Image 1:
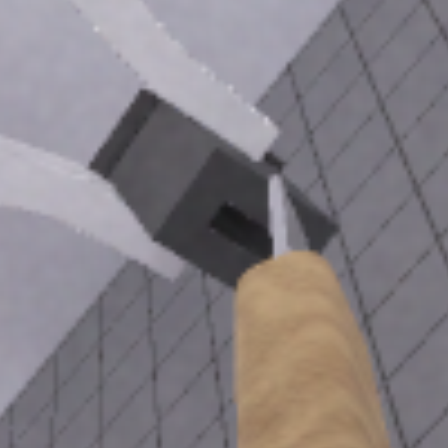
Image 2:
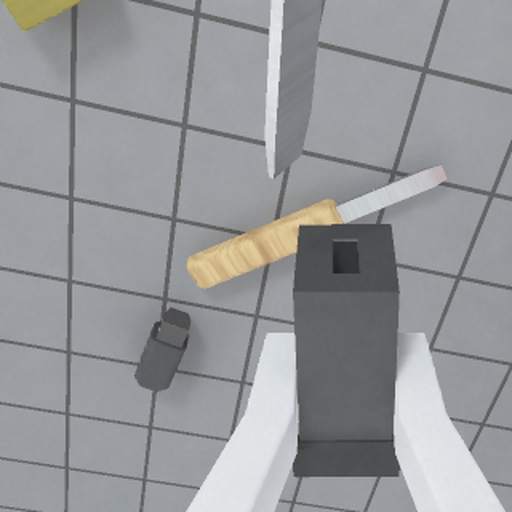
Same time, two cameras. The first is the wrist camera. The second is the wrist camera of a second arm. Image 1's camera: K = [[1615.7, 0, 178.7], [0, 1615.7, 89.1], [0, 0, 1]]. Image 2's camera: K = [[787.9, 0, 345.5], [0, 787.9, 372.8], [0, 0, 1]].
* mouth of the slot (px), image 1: (247,233)
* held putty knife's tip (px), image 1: (285,199)
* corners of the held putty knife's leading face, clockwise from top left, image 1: (272,176), (278,174), (299,221), (293,224)
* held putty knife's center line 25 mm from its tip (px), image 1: (291,247)
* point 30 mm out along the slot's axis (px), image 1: (307,299)
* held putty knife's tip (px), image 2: (285,165)
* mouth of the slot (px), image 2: (345,255)
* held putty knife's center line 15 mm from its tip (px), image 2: (291,82)
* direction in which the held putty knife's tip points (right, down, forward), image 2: [-0.12, 0.62, 0.78]
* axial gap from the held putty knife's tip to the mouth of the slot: 0.0204 m
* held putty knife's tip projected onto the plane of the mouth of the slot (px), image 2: (290,275)
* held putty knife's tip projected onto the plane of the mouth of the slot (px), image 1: (246,161)

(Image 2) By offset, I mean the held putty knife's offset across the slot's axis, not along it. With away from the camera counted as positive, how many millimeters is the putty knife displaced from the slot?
-7.2 mm

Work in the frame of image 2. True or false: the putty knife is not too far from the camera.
True

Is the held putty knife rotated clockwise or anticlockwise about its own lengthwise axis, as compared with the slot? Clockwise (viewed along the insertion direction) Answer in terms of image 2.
clockwise

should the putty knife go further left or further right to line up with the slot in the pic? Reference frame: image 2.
further right

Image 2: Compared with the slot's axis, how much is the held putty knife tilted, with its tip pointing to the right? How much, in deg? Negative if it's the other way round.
-6

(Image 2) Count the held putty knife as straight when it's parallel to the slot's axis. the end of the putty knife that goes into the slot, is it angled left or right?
left

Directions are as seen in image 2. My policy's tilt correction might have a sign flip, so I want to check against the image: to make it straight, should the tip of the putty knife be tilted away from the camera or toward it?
The tip should be tilted toward the camera.
